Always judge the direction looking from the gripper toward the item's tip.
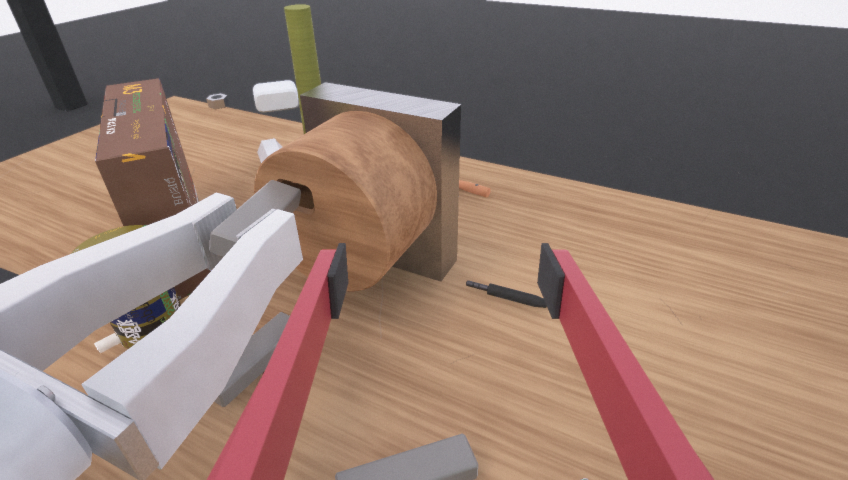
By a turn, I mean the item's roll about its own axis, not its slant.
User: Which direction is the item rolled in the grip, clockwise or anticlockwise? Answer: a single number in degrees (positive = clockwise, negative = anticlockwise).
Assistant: 14.7

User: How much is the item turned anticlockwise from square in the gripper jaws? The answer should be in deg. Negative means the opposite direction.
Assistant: -14.7
